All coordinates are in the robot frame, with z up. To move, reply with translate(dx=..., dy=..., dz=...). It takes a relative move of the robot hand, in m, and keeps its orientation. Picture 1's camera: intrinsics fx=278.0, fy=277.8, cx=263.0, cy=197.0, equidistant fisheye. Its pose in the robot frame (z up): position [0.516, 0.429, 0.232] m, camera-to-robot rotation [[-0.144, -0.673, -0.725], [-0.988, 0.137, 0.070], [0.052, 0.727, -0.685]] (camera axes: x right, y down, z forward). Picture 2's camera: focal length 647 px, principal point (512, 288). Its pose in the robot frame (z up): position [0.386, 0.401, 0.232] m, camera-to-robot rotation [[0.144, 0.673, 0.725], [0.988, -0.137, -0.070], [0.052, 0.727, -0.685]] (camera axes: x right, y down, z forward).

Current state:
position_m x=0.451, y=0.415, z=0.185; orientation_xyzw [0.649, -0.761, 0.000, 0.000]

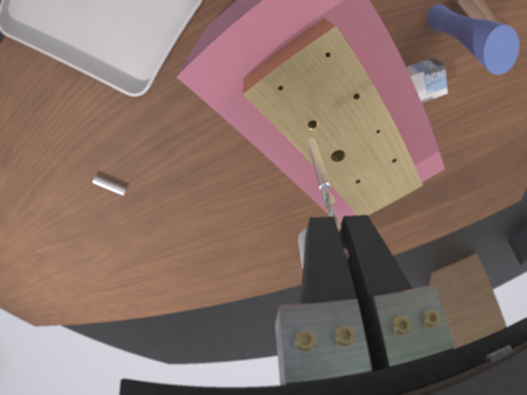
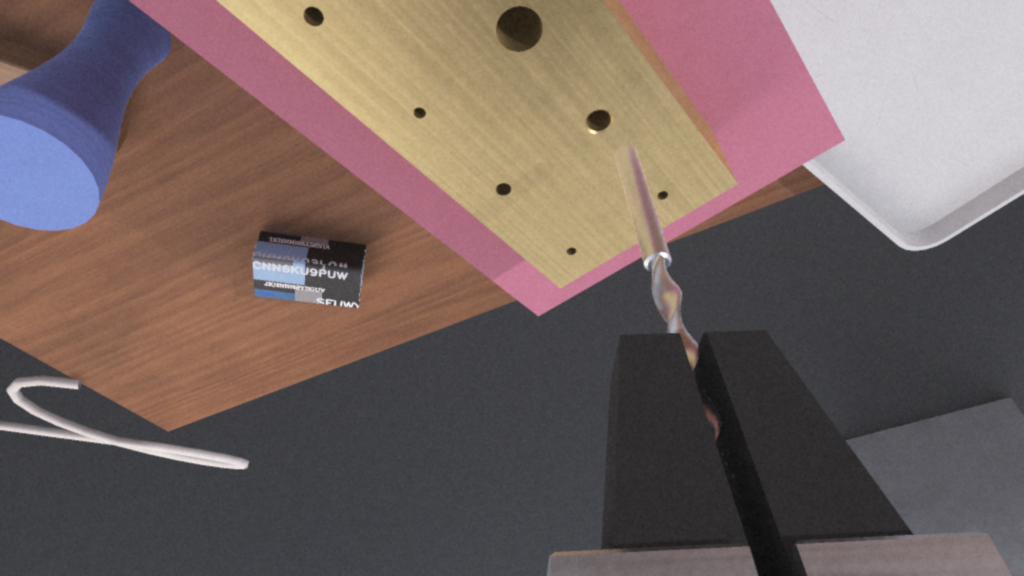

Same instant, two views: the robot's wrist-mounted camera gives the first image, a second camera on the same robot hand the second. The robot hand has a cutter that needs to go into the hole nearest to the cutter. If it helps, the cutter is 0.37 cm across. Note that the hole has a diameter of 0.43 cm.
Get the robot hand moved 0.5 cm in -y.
translate(dx=0.000, dy=-0.005, dz=0.000)

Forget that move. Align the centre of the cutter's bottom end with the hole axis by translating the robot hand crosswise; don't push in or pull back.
translate(dx=0.000, dy=-0.003, dz=0.000)
